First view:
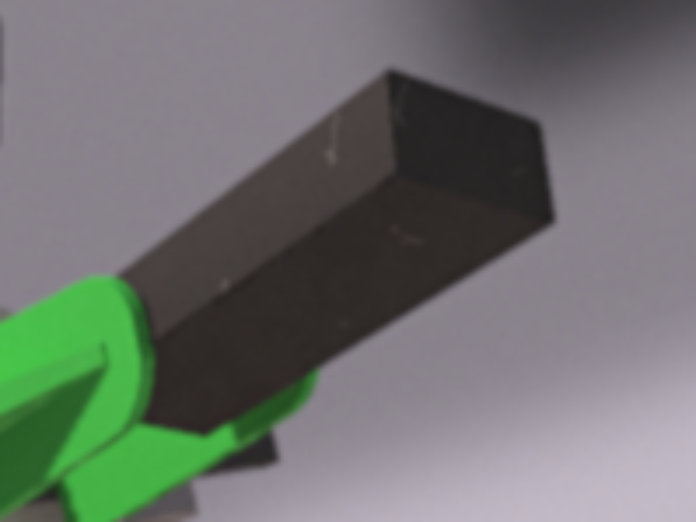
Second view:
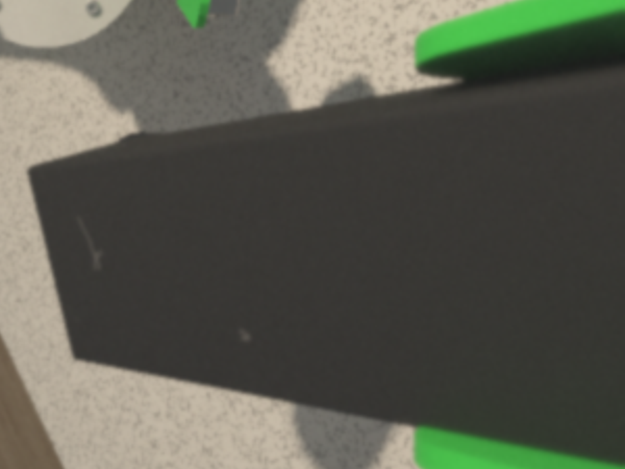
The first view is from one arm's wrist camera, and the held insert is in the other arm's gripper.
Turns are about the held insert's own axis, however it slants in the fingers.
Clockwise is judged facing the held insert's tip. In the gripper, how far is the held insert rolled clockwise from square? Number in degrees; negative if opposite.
16

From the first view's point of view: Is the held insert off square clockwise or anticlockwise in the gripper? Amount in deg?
16 degrees clockwise
